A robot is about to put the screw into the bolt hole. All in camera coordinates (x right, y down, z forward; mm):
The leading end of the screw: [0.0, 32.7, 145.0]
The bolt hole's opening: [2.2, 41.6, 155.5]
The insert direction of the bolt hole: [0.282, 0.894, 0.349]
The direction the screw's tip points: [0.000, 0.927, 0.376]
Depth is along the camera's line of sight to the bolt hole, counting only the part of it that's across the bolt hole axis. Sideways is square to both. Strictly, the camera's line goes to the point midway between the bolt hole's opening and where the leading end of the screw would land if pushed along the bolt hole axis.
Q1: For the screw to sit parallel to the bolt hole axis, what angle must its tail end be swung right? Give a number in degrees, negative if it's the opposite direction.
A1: -16.0
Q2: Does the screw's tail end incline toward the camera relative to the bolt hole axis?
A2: Yes
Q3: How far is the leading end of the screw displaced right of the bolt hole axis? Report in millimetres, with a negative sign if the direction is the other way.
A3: 0.1
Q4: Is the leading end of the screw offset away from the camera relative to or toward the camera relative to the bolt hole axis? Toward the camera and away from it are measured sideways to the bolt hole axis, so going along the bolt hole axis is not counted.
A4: Toward
